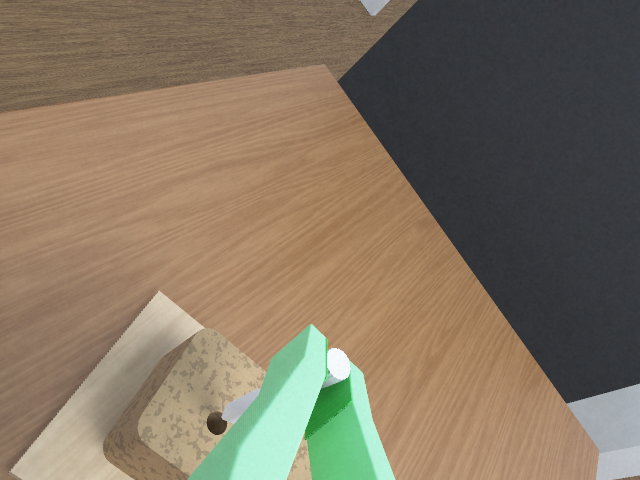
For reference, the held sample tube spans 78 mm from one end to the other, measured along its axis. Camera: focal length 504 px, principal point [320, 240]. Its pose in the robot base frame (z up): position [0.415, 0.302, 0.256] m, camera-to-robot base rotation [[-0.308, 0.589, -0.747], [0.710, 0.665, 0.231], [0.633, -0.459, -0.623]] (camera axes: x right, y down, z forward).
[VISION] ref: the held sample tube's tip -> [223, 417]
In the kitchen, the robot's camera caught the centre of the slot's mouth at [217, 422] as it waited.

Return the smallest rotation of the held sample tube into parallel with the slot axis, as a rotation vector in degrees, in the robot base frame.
[0, 0, 0]

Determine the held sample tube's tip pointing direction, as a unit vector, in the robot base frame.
[0.00, 0.00, -1.00]

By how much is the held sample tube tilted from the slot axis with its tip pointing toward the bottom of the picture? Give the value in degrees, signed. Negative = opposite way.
0.0

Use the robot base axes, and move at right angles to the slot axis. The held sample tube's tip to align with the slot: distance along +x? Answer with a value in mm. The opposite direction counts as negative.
0.1
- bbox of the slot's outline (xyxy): [206, 410, 227, 435]
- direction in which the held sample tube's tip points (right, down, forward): [-0.63, 0.46, 0.62]
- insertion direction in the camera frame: [-0.63, 0.46, 0.62]

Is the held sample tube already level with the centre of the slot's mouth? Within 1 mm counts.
no
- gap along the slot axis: 7.6 mm
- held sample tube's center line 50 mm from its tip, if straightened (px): [290, 386]
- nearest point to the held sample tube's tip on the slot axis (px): [225, 418]
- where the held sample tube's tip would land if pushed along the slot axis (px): [215, 421]
